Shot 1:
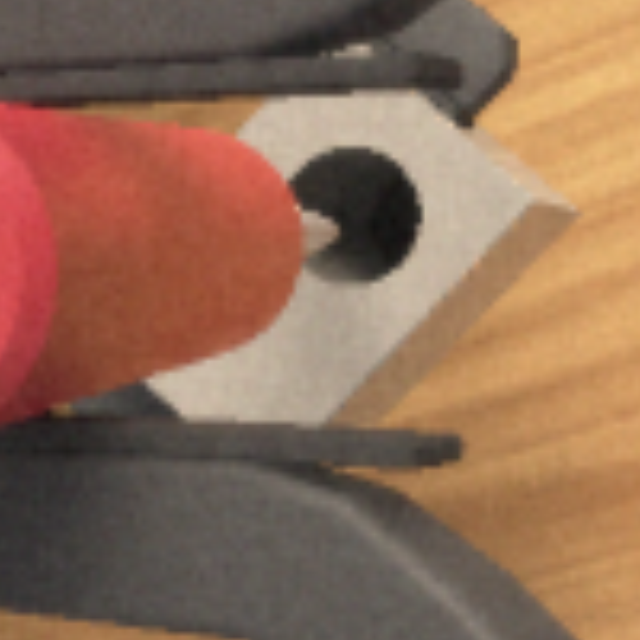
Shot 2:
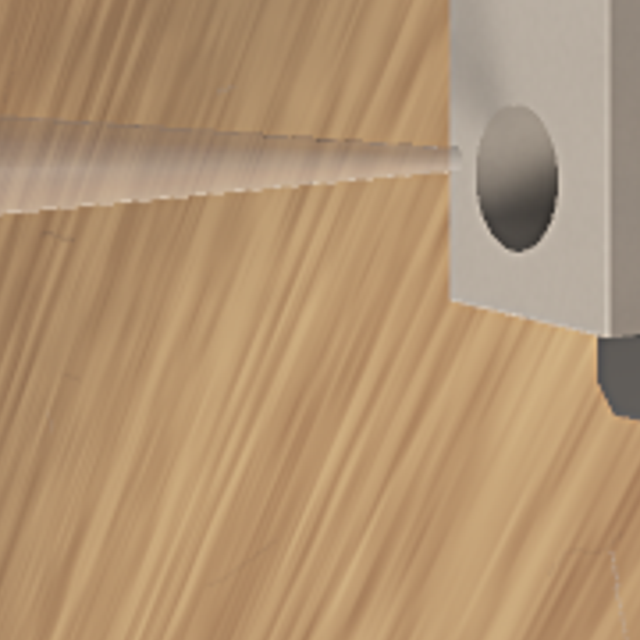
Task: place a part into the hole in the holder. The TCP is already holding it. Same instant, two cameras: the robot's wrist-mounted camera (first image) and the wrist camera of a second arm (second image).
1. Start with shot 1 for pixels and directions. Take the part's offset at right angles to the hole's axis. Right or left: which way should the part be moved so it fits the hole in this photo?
right
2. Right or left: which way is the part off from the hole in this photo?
It's off to the left.
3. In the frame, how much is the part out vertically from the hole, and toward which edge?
1.3 mm, toward the bottom edge
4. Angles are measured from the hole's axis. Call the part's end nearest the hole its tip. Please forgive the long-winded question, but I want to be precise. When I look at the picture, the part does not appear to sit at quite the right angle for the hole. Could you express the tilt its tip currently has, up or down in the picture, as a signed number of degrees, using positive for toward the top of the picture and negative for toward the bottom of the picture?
+1.5°
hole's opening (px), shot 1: (349, 216)
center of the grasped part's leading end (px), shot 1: (327, 231)
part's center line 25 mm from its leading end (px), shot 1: (268, 236)
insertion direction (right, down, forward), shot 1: [0.37, 0.00, 0.93]
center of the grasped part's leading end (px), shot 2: (456, 159)
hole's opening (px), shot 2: (515, 177)
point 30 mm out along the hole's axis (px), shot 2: (113, 194)
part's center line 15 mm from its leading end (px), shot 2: (262, 161)
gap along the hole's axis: 5.1 mm
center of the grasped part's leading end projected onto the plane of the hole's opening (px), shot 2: (513, 157)
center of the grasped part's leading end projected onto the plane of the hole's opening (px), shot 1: (338, 232)
